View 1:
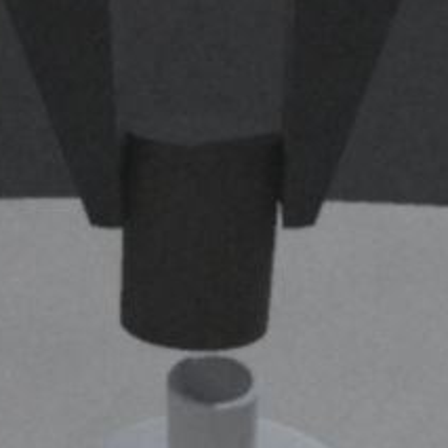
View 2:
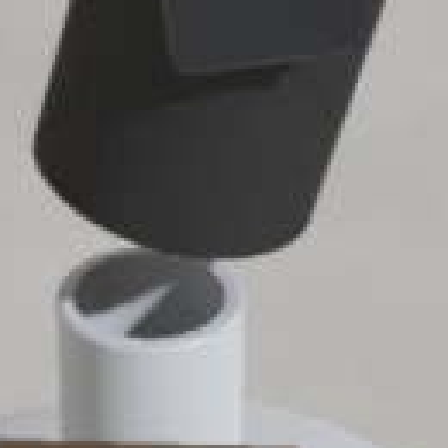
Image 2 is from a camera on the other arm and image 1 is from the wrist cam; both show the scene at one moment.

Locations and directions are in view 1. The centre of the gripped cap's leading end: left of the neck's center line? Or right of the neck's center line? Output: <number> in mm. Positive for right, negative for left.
-3
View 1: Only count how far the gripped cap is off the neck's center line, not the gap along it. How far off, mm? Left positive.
3 mm
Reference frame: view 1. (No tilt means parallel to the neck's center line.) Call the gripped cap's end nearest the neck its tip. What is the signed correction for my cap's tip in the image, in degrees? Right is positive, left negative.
2.6°
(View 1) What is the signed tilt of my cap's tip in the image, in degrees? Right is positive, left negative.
-2.6°
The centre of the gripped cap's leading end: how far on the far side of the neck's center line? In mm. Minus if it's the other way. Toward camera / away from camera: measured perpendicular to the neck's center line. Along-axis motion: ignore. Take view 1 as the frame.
2
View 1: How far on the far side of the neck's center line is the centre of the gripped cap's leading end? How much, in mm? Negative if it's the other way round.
2
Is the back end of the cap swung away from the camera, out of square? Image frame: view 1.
Yes
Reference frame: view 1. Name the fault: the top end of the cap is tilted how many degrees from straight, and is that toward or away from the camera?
14.2 degrees away from the camera
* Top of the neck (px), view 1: (214, 379)
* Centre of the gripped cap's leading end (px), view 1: (193, 324)
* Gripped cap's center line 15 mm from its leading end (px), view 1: (200, 208)
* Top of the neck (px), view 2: (149, 295)
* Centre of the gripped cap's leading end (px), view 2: (171, 177)
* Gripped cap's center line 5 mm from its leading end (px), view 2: (191, 112)
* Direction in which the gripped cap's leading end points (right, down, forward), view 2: [-0.20, 0.83, 0.53]
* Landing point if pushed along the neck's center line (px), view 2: (171, 270)
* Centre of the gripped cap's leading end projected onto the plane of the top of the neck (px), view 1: (193, 370)
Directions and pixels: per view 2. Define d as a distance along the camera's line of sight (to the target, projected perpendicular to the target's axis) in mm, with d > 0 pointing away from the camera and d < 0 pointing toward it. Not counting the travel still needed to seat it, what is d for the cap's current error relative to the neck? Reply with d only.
3
